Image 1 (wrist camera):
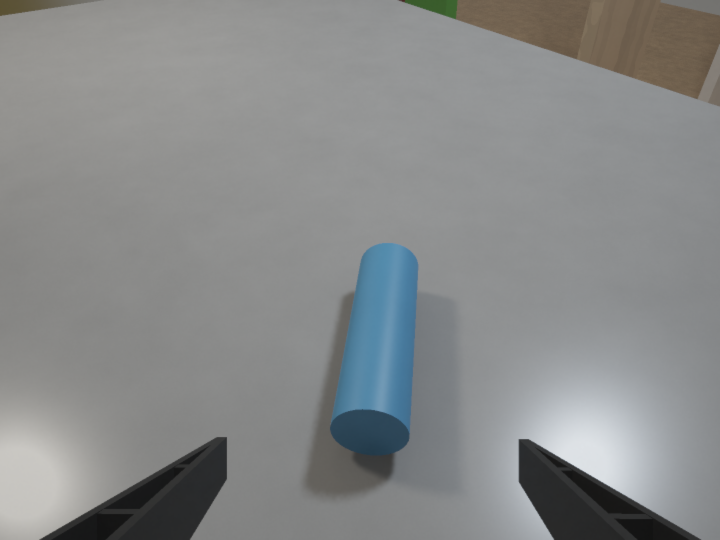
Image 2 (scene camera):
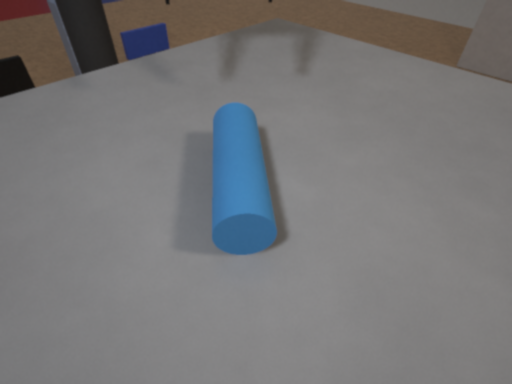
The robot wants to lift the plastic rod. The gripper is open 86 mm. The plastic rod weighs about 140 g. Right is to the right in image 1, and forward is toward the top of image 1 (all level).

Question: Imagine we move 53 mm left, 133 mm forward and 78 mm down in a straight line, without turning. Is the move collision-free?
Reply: No.
